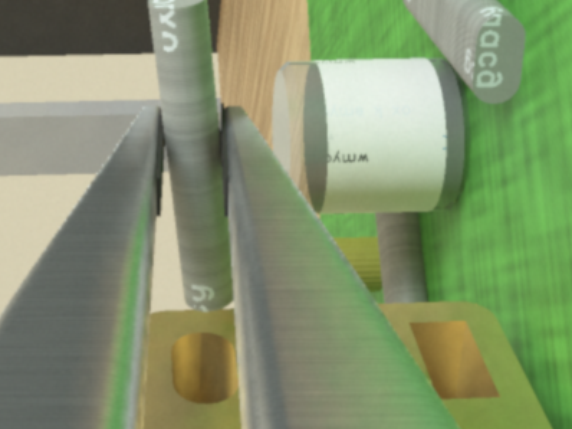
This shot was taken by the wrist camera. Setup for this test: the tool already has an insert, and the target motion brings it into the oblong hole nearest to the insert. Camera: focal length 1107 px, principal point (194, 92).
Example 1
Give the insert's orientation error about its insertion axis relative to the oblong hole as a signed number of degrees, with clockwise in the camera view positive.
3°
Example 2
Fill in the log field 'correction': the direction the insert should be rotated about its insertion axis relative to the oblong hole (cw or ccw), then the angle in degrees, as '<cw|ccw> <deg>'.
ccw 3
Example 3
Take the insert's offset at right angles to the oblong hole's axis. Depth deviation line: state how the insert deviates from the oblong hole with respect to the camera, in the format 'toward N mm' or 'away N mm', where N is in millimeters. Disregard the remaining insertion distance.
away 10 mm
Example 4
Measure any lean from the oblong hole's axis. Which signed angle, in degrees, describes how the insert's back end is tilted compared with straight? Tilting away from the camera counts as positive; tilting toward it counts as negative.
+2°
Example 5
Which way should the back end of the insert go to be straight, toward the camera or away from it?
Toward the camera, by 2°.
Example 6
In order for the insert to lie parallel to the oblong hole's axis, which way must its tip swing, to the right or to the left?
Left
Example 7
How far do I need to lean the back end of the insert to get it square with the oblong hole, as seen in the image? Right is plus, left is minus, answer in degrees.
6°
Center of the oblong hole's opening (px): (204, 366)
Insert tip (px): (209, 284)
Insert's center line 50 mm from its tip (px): (182, 38)
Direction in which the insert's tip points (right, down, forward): [0.10, 0.92, 0.39]
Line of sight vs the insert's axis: 57°
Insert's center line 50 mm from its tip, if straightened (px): (211, 40)
